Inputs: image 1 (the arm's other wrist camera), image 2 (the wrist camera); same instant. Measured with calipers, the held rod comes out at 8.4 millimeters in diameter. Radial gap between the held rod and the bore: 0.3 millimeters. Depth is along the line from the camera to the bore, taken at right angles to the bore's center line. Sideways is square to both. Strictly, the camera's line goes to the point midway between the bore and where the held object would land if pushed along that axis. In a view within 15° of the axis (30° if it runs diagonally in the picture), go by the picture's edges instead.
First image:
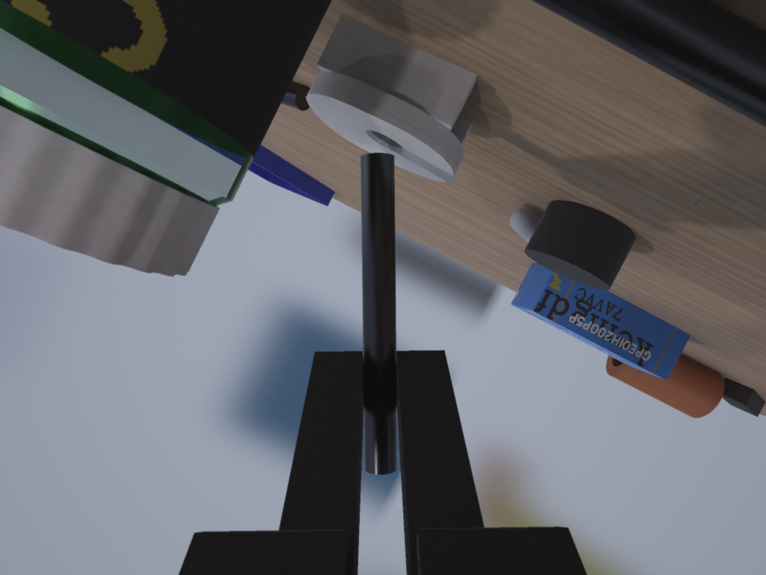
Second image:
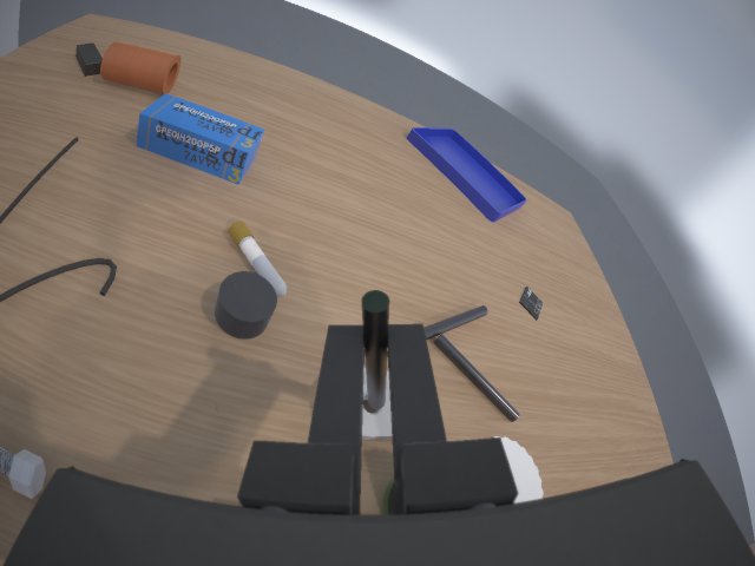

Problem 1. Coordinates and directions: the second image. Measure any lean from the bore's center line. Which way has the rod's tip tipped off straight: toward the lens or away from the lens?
Away from the lens, by 22°.
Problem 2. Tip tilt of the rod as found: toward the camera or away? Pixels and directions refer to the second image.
As found, the tip is tilted 22° away from the camera.
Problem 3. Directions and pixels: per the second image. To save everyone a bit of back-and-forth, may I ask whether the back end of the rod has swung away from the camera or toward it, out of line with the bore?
Toward
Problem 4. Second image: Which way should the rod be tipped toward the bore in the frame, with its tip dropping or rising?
rising
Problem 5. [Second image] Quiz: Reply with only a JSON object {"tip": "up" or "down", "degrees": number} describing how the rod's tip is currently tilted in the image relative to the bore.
{"tip": "down", "degrees": 18}
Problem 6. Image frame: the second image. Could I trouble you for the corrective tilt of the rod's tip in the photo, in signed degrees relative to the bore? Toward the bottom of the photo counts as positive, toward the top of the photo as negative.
-18°
